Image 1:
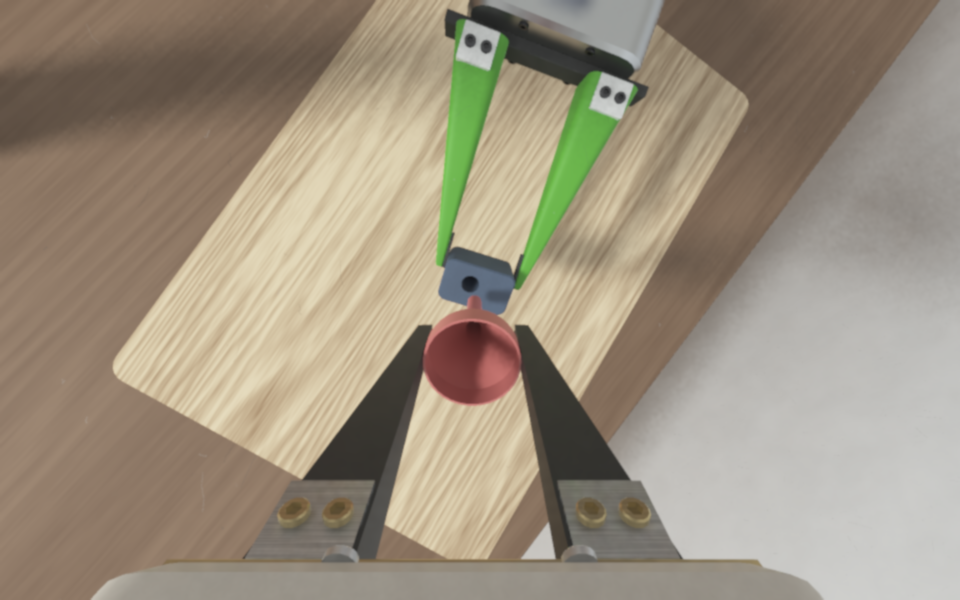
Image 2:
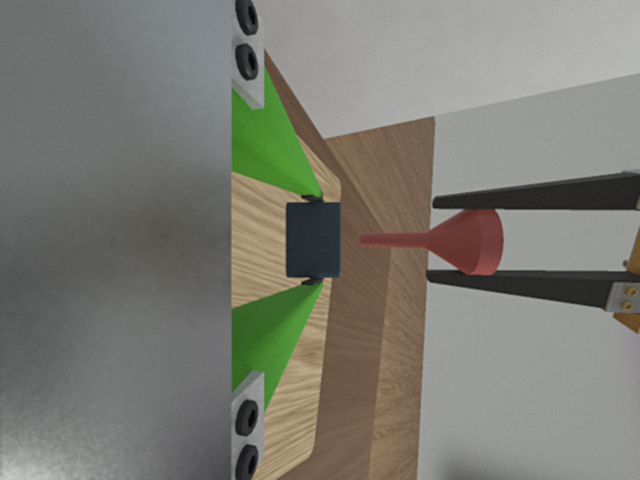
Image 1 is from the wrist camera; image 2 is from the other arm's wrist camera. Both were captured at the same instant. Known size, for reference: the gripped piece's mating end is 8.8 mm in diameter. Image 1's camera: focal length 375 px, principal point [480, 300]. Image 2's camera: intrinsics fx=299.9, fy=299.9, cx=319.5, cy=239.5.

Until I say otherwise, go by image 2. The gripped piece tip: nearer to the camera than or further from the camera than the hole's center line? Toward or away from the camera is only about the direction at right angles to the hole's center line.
Further

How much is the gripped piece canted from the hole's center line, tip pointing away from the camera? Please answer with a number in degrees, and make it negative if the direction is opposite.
2

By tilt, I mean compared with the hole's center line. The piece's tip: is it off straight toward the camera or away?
Away, by 2°.

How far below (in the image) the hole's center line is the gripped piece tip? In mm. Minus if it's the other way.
-4.3

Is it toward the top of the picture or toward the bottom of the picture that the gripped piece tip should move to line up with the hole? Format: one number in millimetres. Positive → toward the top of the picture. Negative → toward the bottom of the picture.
-4.3
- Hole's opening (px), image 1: [470, 284]
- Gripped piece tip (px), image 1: [474, 301]
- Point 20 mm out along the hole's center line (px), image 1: [469, 297]
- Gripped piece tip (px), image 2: [360, 239]
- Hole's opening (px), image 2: [341, 247]
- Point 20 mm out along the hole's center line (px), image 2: [378, 247]
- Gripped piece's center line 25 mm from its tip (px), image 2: [406, 240]
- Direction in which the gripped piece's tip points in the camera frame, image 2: [-0.99, -0.01, 0.11]
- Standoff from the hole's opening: 10.8 mm
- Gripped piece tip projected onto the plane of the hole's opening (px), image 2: [341, 239]
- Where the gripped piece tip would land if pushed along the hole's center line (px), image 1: [474, 294]

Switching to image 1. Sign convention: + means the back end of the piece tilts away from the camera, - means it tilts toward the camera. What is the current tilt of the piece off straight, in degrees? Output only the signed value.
-3

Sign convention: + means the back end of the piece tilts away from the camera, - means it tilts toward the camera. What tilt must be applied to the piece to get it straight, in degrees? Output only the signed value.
+3
